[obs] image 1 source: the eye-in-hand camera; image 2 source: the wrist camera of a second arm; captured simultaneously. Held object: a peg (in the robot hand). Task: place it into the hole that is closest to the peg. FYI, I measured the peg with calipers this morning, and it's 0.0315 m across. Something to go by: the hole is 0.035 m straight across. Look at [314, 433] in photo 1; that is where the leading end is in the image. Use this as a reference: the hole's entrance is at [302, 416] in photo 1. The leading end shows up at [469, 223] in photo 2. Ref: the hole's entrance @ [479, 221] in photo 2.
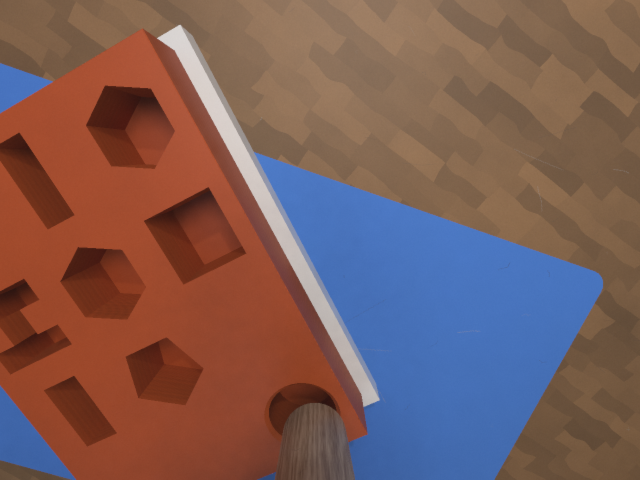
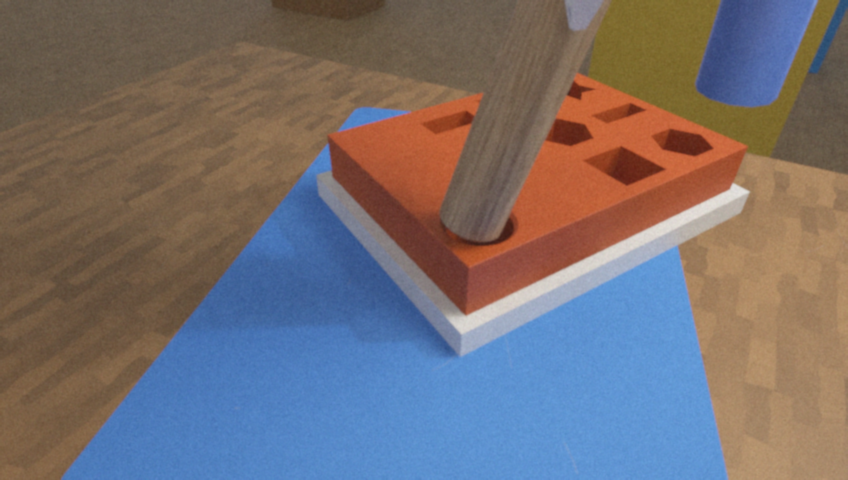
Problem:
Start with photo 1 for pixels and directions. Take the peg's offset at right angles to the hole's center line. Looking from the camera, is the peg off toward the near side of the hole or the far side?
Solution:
Far side

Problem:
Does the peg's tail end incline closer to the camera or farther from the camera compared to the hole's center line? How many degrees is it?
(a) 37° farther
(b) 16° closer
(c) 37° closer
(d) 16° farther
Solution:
b

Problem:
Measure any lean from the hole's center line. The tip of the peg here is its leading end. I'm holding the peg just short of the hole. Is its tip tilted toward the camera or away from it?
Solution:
Away from the camera.

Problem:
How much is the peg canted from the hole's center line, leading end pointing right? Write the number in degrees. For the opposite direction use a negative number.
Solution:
-1
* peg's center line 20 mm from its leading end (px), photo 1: [314, 455]
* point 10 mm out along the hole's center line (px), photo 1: [301, 431]
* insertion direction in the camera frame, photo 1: [0.01, -0.24, 0.97]
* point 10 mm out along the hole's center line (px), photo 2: [480, 205]
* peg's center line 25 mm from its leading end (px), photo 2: [487, 180]
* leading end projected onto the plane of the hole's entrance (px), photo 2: [468, 229]
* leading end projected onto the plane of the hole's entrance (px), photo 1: [314, 427]

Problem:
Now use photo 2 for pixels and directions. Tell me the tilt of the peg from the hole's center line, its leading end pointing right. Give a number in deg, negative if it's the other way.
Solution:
-16

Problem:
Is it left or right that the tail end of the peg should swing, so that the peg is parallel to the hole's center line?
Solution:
left
